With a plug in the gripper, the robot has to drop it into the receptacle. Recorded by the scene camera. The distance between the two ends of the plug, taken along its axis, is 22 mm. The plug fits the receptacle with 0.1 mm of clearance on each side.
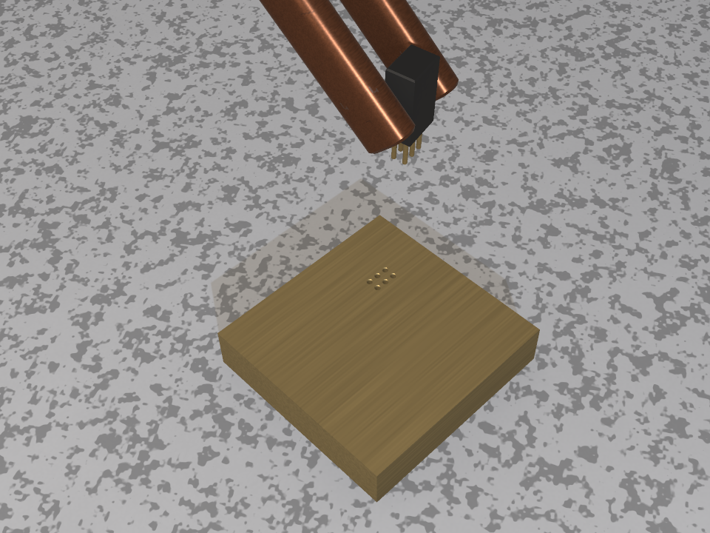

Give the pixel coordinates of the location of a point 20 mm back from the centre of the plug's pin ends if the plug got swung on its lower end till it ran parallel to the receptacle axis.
[408, 69]

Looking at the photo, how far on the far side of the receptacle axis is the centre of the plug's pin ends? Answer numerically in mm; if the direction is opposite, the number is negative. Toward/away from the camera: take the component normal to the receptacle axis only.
-4.0

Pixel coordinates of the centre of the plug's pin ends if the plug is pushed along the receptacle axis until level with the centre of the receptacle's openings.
[401, 292]

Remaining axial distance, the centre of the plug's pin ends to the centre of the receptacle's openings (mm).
43.1 mm

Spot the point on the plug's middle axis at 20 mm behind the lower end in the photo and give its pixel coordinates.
[412, 72]

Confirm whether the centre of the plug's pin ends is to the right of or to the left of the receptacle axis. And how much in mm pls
right, 4.7 mm

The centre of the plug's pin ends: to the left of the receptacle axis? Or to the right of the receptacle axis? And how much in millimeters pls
right, 4.7 mm

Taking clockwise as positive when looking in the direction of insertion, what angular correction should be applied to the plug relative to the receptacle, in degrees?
12°

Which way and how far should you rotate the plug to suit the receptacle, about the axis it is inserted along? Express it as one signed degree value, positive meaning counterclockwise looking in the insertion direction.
-12°

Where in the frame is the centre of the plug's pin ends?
[406, 152]

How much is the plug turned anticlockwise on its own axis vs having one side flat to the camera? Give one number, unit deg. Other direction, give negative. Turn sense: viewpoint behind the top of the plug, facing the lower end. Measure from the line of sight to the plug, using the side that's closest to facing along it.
-29

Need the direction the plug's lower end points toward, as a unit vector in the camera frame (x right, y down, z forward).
[-0.01, 0.62, 0.78]

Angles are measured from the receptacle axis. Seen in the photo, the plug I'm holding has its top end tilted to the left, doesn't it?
No

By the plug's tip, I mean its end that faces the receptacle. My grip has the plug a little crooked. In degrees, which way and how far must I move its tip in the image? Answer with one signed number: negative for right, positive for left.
-2°

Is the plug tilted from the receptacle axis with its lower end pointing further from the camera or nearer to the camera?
further

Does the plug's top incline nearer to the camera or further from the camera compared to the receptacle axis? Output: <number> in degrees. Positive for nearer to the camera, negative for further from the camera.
2

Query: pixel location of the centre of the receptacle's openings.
[381, 278]
